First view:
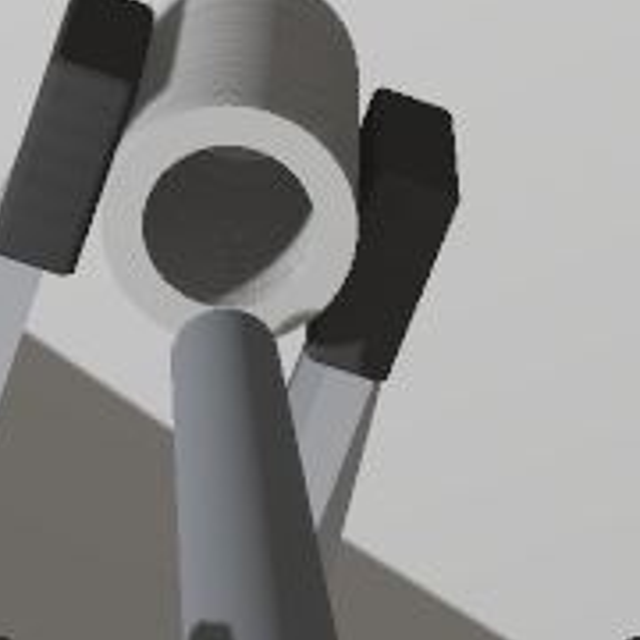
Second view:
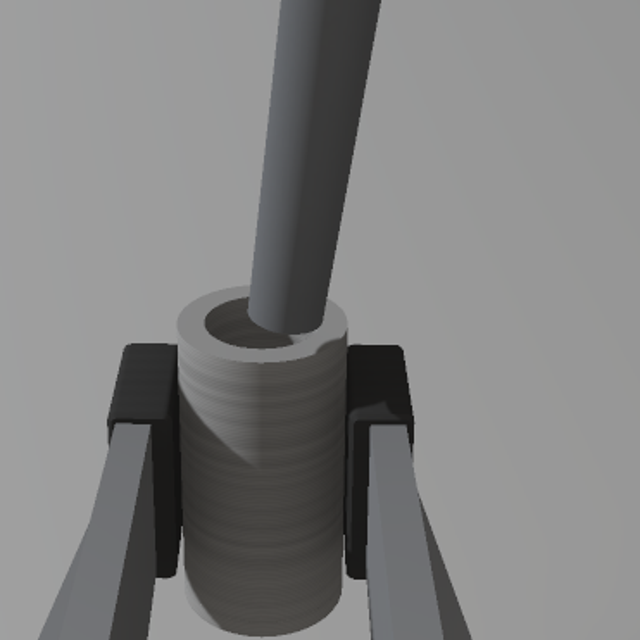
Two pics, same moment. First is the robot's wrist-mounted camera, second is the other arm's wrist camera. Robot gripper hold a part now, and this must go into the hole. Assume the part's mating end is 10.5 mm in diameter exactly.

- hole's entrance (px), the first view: (229,227)
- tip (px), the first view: (224,356)
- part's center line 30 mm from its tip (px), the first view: (250,562)
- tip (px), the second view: (285,315)
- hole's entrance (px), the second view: (262,321)
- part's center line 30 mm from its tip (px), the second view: (322,59)
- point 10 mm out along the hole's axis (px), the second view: (261,243)
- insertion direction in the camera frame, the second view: [0.00, 0.93, 0.38]
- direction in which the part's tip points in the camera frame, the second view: [-0.12, 0.90, 0.42]
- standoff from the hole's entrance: 5.1 mm
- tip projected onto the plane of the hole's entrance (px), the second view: (285,355)
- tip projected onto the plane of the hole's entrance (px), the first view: (227,331)
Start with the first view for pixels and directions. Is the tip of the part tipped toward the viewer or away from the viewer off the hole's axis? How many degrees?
toward, 4.0°
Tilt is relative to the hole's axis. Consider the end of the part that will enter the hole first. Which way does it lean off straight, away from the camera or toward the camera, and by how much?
Toward the camera, 4.0°
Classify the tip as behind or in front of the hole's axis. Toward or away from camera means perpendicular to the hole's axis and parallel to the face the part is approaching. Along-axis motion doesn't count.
behind
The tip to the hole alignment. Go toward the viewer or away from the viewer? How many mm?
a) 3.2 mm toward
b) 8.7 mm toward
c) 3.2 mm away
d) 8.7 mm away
b
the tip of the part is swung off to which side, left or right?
left
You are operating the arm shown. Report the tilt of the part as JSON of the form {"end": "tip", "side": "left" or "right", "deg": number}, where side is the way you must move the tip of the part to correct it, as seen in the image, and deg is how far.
{"end": "tip", "side": "right", "deg": 6.4}
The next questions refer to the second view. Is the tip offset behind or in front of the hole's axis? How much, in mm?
in front, 8.4 mm
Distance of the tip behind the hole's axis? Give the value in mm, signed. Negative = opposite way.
-8.4
